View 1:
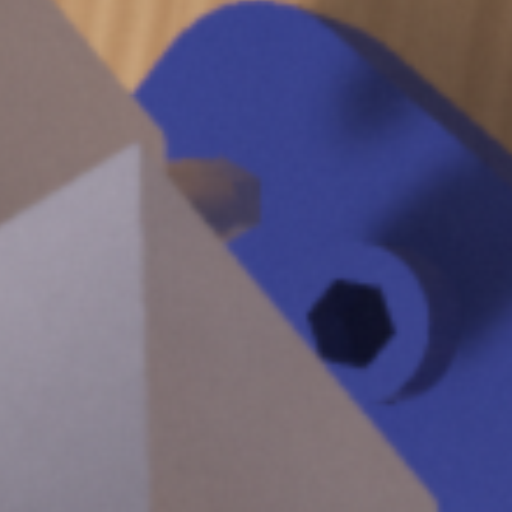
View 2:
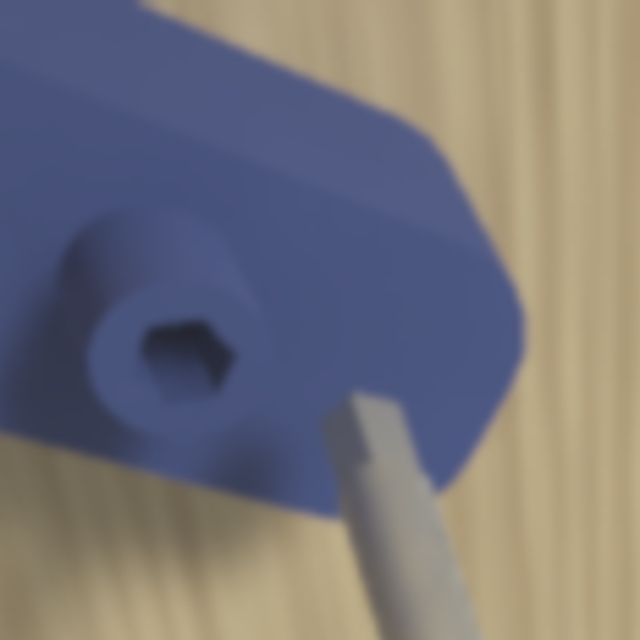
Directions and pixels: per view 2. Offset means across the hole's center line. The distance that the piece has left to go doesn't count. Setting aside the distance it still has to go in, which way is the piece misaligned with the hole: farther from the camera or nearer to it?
Farther
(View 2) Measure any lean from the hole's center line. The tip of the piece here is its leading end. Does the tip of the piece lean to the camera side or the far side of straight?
It leans to the far side, by 5°.
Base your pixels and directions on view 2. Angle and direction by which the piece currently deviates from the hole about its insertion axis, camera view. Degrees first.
20° clockwise
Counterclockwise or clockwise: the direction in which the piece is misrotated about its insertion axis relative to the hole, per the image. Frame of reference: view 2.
clockwise
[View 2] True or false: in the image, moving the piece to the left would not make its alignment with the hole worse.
True
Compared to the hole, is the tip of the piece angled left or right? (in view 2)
Right.
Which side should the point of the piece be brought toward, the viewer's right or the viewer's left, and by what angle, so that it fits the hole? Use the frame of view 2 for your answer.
The viewer's left, 5°
